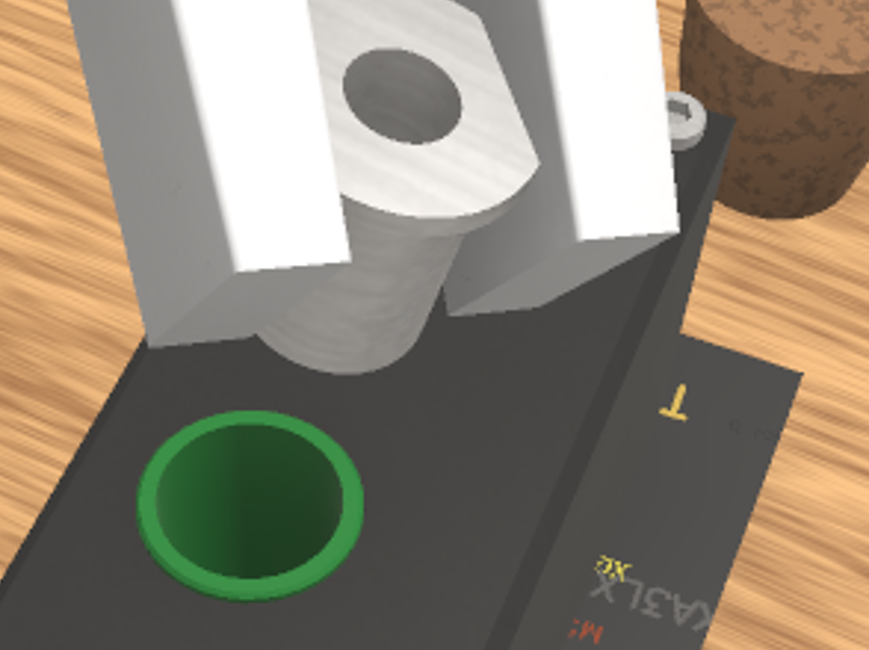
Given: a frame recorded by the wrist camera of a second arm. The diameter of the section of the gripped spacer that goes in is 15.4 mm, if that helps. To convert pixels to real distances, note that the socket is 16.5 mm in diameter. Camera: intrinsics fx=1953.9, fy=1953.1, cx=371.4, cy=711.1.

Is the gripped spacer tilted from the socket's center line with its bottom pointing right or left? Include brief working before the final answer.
Bottom at [330, 291]
20 mm back along its center line: [396, 111]
If it were straight, that would be at [333, 97]
The difference has a component of 63.2 px right
At about 14.58 px/mm, that's 63.2 / 14.58 = 4.3 mm
Its upper end leans asin(4.3 / 20) = 12° that way, so its bottom points left
Final answer: left
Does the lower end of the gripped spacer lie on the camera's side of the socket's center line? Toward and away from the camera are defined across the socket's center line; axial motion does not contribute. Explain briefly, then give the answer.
Bottom at [330, 291], socket at [249, 499]
Gap along the axis ≈ 24.8 mm
Pushed straight in, it lands at [326, 477]
Its miss has a component of 21.5 px away from the camera
Scale that way ≈ 9.34 px/mm
Offset = 21.5 / 9.34 = 2.3 mm
Final answer: no
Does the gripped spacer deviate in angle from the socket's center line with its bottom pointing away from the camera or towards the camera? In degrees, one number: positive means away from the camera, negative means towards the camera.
2
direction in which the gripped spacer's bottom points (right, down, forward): [-0.25, 0.43, 0.87]
